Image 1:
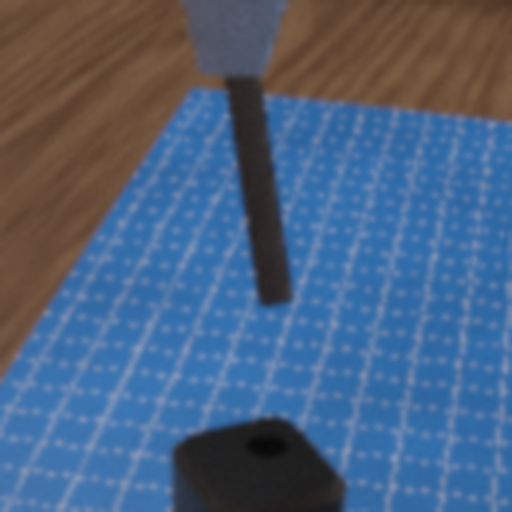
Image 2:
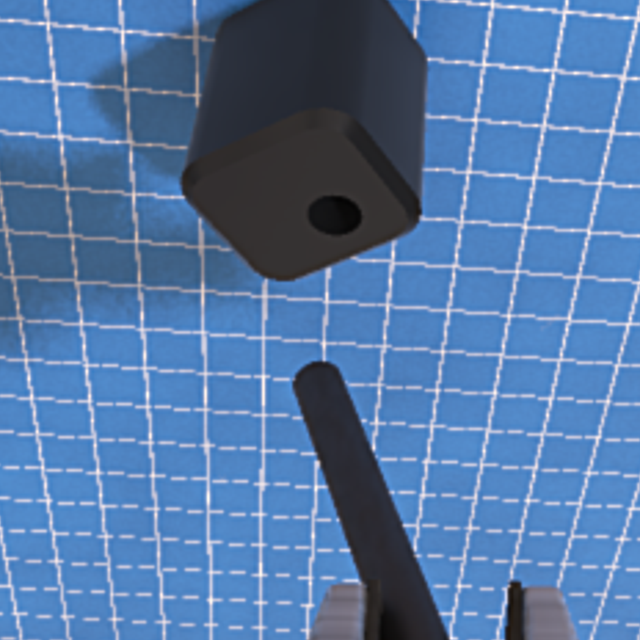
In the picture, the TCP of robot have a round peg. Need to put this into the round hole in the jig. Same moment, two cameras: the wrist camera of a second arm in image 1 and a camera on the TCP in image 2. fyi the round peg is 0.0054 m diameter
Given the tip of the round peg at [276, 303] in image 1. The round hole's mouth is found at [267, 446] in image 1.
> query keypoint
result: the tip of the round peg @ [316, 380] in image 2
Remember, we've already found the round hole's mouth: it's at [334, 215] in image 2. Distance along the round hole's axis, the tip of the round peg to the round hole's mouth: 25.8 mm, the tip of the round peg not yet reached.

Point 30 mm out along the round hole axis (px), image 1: [274, 277]
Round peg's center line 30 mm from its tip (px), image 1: [246, 103]
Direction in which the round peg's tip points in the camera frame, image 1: [0.13, 0.96, 0.26]
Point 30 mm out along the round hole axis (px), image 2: [313, 406]
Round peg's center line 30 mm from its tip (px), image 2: [388, 568]
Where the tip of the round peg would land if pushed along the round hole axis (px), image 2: [334, 218]
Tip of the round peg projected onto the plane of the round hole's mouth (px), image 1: [270, 446]
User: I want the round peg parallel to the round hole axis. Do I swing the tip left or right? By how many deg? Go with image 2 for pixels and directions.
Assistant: Right, 16°
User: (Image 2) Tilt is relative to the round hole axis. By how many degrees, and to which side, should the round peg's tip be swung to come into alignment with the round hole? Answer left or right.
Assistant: 16 degrees, right
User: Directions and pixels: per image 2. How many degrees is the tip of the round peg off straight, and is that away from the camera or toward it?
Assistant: 15°, away from the camera
